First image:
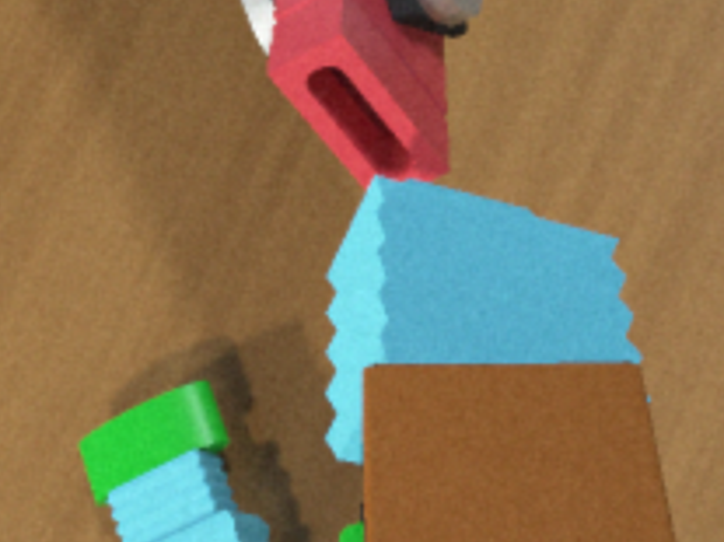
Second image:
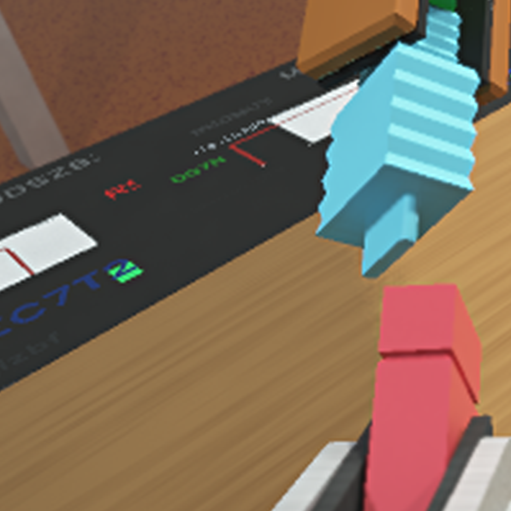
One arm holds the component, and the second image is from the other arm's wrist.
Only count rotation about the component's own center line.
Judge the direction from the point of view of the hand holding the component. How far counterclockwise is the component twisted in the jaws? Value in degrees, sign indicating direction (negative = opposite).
-19
